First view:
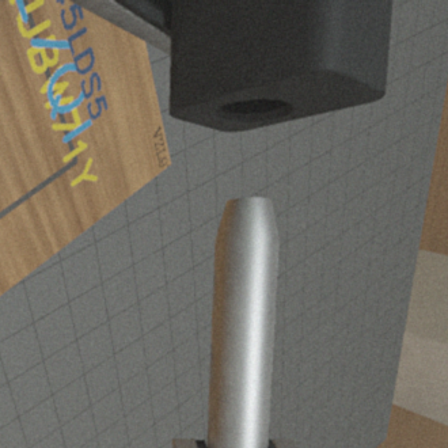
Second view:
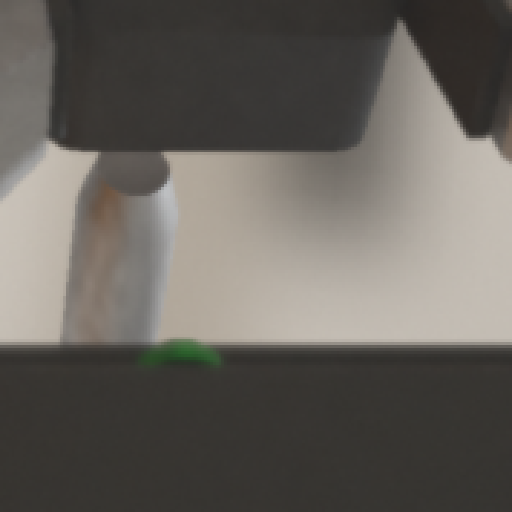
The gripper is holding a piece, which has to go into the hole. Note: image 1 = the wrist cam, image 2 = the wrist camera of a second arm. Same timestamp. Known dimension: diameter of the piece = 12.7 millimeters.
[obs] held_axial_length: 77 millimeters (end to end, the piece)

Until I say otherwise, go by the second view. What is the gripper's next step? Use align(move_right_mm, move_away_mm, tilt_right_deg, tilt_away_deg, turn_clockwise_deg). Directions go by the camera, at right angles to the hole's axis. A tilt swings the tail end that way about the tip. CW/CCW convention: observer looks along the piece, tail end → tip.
align(0.0, 0.0, 0, 1, 0)
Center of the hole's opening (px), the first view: x=252, y=111
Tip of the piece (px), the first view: x=248, y=201
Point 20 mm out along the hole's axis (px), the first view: x=247, y=217
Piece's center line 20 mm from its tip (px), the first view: x=243, y=301
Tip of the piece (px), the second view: x=133, y=166
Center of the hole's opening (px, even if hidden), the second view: x=148, y=68
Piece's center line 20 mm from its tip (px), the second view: x=118, y=271
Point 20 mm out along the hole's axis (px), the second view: x=130, y=184
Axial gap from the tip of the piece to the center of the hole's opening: 16.8 mm
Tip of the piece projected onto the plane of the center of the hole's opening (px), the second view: x=148, y=68
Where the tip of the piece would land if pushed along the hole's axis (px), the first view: x=252, y=111
